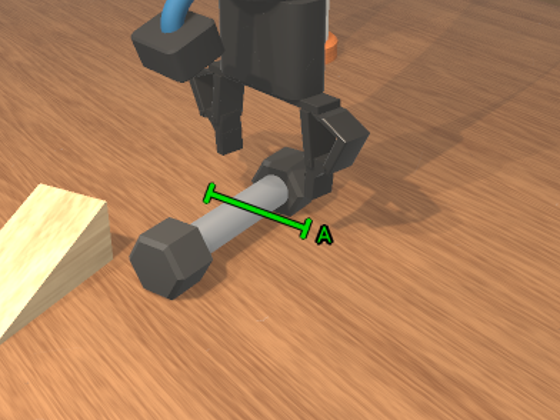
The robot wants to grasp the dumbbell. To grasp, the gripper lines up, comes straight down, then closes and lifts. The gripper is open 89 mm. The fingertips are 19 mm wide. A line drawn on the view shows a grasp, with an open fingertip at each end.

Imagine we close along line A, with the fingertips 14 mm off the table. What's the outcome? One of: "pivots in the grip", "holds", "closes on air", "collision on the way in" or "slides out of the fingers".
holds
